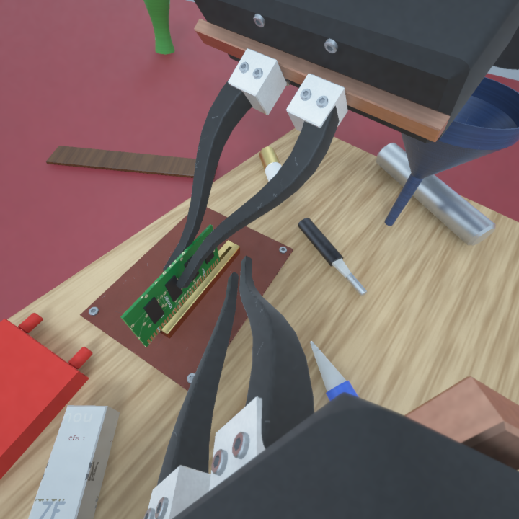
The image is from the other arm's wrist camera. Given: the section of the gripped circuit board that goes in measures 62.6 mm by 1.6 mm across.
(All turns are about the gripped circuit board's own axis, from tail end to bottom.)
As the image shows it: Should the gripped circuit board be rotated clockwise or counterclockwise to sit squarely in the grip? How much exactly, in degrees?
Clockwise, 10°
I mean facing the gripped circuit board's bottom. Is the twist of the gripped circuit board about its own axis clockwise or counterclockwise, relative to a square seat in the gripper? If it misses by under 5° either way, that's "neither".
Clockwise
